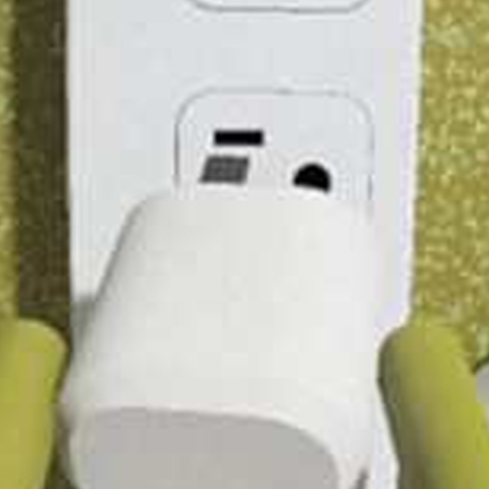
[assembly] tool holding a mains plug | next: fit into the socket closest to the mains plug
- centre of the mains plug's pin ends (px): [267, 195]
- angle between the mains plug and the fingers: 18°
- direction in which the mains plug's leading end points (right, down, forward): [0.16, -0.69, 0.70]
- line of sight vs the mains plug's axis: 36°
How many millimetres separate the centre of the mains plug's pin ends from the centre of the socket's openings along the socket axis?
Hard to tell when looking along the axis: about 0 to 10 mm. A side view would settle it.
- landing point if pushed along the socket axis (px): [268, 190]
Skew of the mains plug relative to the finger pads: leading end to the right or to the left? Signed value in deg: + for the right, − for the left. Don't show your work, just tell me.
+9
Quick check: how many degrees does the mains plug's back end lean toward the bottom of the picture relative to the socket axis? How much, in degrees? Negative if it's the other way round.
+27
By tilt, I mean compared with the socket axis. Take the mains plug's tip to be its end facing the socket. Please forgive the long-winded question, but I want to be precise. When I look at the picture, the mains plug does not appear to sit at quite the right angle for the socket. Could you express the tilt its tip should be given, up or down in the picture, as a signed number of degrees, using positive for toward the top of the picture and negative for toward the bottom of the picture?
-27°
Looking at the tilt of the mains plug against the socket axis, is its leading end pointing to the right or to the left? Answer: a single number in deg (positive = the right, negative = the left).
+6
